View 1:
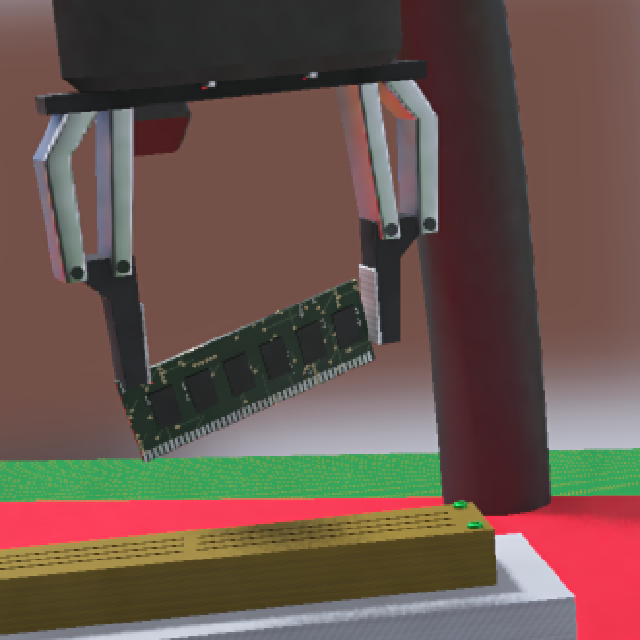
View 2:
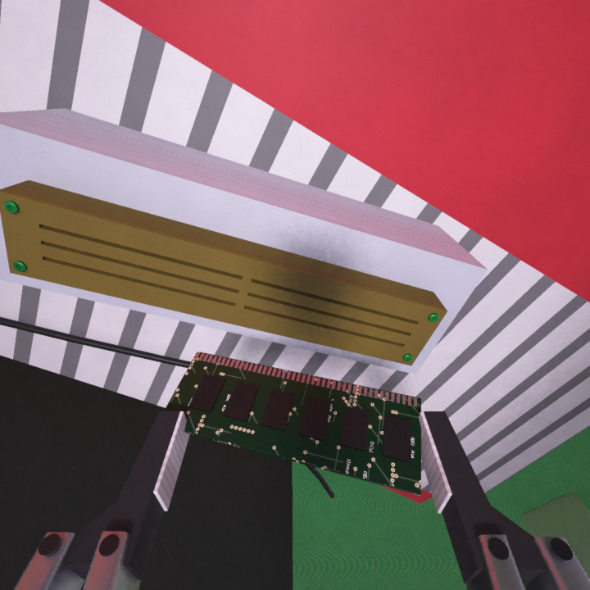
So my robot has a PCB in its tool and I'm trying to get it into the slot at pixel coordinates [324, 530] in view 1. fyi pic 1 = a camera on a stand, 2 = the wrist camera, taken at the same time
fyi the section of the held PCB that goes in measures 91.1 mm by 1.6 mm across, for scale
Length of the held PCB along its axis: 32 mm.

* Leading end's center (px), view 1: [261, 409]
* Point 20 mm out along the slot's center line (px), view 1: [320, 476]
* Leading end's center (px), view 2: [301, 373]
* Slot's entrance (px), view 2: [332, 315]
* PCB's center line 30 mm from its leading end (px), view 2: [279, 450]
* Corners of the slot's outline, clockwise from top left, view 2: [251, 293], [408, 332], [407, 335], [251, 296]
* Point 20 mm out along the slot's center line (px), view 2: [337, 339]
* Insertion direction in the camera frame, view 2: [-0.01, -0.52, 0.85]
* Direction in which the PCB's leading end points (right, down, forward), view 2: [0.26, -0.70, 0.67]
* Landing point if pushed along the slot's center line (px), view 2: [298, 309]
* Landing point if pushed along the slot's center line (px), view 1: [273, 537]
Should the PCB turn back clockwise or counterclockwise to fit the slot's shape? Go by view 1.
clockwise
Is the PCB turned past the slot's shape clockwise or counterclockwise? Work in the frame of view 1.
counterclockwise
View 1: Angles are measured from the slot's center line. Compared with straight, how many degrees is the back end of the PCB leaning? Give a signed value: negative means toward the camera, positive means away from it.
-19°
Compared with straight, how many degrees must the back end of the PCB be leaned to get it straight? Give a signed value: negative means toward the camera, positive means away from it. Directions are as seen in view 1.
+19°
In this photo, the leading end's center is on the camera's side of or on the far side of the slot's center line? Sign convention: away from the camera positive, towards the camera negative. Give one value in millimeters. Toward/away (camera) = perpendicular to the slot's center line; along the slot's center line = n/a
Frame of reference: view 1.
-2
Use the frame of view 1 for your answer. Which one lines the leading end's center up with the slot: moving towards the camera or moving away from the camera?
Away
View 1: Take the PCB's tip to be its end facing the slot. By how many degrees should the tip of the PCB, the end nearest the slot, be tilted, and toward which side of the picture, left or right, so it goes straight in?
10° to the left
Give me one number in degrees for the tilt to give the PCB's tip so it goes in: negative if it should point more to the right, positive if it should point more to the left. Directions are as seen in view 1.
+10°
